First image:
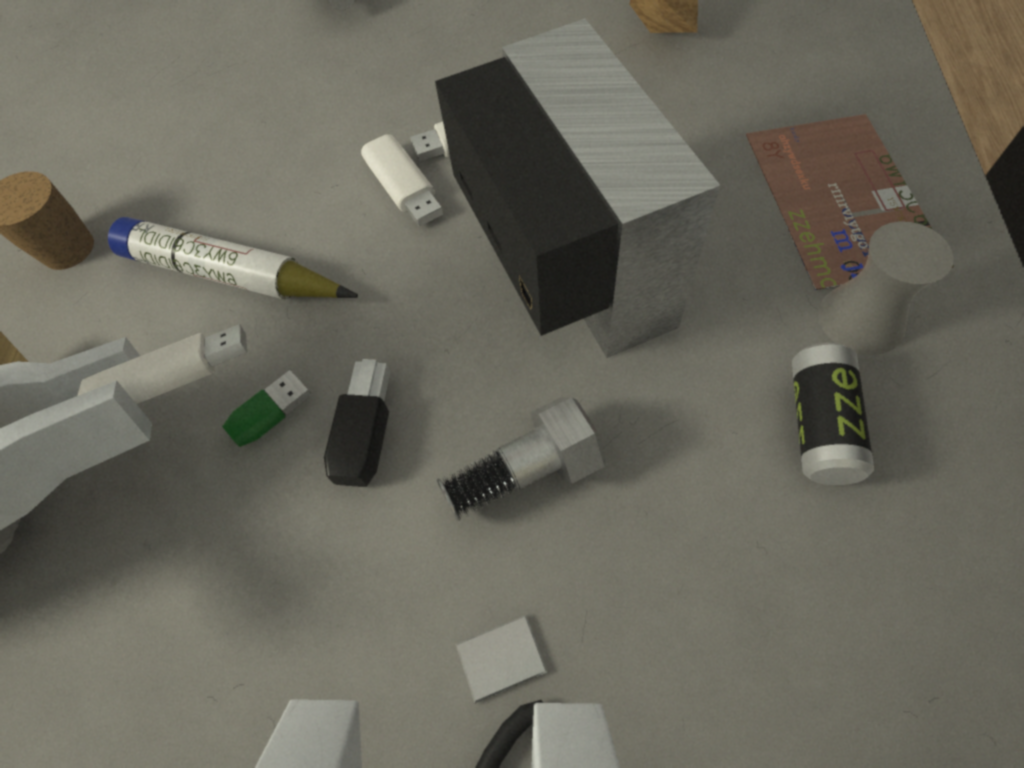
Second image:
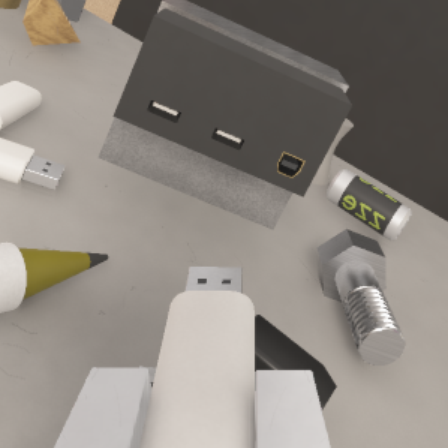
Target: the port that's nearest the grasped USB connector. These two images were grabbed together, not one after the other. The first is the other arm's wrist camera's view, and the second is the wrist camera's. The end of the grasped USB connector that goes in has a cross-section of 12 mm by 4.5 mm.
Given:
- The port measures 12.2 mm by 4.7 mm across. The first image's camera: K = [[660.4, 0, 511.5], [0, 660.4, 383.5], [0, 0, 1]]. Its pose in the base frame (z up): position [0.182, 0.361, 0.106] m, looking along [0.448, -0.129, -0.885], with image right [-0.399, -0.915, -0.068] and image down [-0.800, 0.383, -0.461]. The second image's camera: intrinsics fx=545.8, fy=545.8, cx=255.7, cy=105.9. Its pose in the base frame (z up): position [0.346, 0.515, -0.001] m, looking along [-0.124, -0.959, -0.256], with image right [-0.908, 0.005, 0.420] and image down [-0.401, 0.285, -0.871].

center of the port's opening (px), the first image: (494, 237)
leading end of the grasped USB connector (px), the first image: (243, 338)
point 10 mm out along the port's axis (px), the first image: (467, 247)
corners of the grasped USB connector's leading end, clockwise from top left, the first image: (239, 323), (246, 334), (247, 352), (240, 341)
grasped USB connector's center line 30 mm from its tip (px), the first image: (152, 374)
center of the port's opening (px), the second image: (227, 139)
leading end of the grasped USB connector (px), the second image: (215, 275)
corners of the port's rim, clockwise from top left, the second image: (215, 127), (244, 140), (239, 150), (210, 138)
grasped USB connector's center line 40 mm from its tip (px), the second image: (200, 424)
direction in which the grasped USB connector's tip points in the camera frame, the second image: [-0.01, -0.29, 0.96]
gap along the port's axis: 88.7 mm
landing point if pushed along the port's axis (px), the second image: (231, 140)
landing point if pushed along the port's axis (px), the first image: (496, 240)
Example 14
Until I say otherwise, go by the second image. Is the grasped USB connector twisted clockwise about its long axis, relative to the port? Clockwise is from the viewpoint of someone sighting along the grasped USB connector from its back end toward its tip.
no
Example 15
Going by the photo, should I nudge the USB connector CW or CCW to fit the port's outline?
Nudge it 23° CW.
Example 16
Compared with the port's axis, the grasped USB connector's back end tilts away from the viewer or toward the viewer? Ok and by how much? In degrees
0 degrees
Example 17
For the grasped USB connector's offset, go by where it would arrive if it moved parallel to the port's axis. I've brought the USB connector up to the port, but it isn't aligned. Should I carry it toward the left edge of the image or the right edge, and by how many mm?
The left edge, 1.4 mm
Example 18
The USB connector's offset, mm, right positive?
1.4 mm
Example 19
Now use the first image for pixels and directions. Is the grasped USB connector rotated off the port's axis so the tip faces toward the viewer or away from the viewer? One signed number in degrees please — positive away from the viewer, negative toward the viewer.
0
